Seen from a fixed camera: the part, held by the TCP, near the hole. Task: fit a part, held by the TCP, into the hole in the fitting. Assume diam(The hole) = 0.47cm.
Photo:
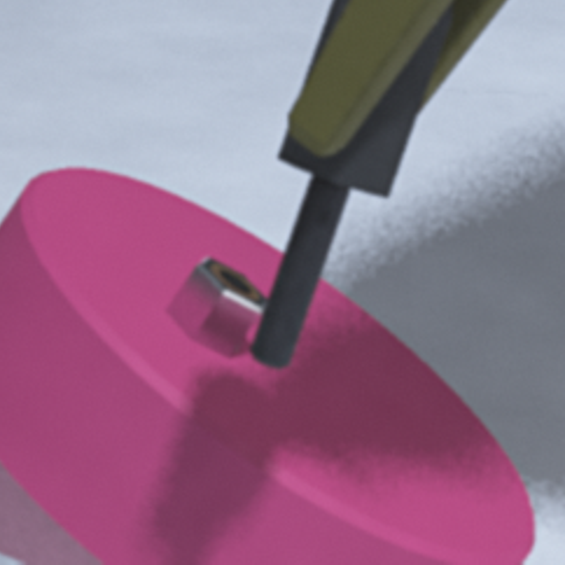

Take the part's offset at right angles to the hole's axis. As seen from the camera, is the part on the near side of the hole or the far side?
near

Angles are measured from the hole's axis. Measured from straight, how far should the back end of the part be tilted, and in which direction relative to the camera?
6°, toward the camera

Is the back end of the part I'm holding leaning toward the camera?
No.

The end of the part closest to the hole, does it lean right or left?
It leans right.

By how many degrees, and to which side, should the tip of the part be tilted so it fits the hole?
16° to the left
